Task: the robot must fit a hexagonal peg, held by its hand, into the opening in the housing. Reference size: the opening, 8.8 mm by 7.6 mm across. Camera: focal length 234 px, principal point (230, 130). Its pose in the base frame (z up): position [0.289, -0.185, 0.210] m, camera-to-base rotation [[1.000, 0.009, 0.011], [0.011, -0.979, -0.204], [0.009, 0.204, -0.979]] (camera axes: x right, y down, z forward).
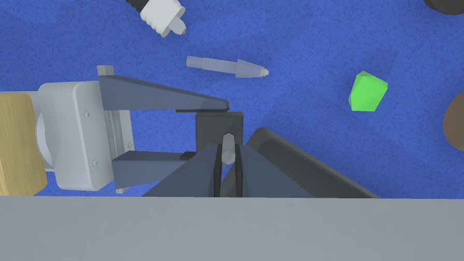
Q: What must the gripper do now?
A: It's lined up and straight, so push it straight in.
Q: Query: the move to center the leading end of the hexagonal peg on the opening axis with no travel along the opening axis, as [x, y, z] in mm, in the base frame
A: [0.0, 0.0, 0.0]
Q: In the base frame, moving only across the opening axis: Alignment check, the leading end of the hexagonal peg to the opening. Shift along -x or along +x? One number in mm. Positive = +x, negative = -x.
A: 0.0
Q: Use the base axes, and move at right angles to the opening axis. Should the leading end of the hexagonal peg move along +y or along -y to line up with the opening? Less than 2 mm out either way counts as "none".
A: none
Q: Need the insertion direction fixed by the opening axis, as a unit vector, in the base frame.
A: [0.00, 0.04, -1.00]
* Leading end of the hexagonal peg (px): (228, 138)
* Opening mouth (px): (228, 138)
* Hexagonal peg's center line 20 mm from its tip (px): (228, 148)
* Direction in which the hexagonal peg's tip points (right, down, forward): [-0.01, -0.24, 0.97]
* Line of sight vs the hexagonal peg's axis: 15.9 degrees
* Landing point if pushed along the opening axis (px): (228, 138)
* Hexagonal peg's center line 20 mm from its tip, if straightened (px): (228, 148)
